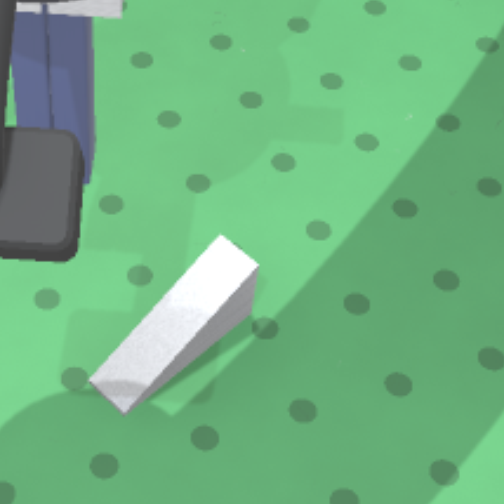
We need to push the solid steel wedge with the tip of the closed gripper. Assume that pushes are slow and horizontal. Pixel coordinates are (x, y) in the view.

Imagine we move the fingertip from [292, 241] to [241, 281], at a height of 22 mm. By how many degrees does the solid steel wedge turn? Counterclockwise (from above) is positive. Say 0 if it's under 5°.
0
